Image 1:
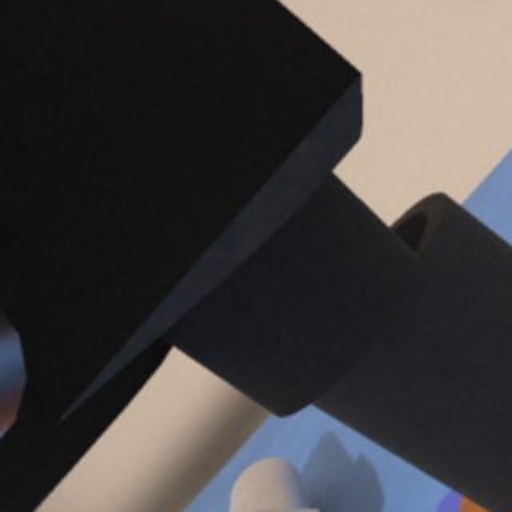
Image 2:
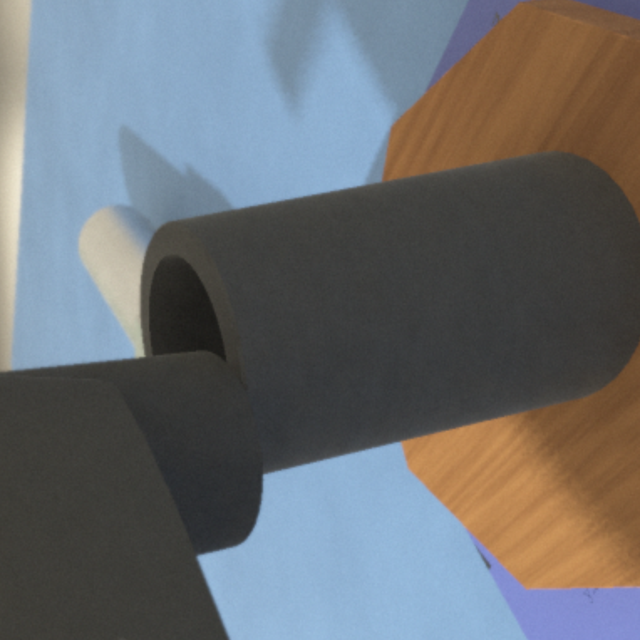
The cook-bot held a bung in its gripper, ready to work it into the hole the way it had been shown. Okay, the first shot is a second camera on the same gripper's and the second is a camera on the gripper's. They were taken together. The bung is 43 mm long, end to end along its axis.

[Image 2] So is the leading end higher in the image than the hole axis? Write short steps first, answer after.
Leading end at (212, 449), hole at (185, 357)
Gap along the axis ≈ 1.5 mm
Pushed straight in, it lands at (223, 447)
Its miss has a component of 96.0 px down in the image
Scale that way ≈ 7.76 px/mm
Offset = 96.0 / 7.76 = 12.4 mm
So: No

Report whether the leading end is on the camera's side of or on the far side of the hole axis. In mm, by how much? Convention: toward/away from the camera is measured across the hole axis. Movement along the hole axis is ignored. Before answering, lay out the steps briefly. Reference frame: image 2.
Image 2: leading end at (212, 449), hole at (185, 357)
Image 1: leading end at (347, 327), hole at (368, 283)
Let g be the gap along the axis, d the offset away from image 2's camera, and s the offset downward in image 2
s ≈ 12.4 mm
In image 2 it looks -1.1 mm out along the axis: 0.94 g + 0.34 d - 0.02 s = -1.1
In image 1 it looks 5.8 mm across the axis (down is positive): 0.61 d + 0.79 s = 5.8
Solving: g = 1.5 mm, d = -6.6 mm
So: 6.6 mm to the camera's side

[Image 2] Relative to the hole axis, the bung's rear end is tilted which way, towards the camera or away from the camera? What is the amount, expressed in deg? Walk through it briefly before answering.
If it were straight, the bung would be seen about 69° from end-on
It's seen about 64° from end-on
Its rear end leans 69 - 64 = 5° towards the camera, so its leading end points away from the camera
So: 5 degrees towards

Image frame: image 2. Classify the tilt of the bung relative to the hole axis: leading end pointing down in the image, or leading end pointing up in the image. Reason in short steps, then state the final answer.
Leading end at (212, 449)
10 mm back along its center line: (138, 462)
If it were straight, that would be at (137, 467)
The difference has a component of 4.7 px up in the image
At about 8.09 px/mm, that's 4.7 / 8.09 = 0.6 mm
Its rear end leans asin(0.6 / 10) = 3° that way, so its leading end points down in the image
So: Down

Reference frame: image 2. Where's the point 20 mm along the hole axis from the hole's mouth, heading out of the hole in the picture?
(40, 388)

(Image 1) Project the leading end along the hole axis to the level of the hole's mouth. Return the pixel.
(357, 333)

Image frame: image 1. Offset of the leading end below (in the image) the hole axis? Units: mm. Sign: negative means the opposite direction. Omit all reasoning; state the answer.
6.2

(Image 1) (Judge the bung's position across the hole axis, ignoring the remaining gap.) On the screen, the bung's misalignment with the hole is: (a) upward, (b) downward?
(b) downward
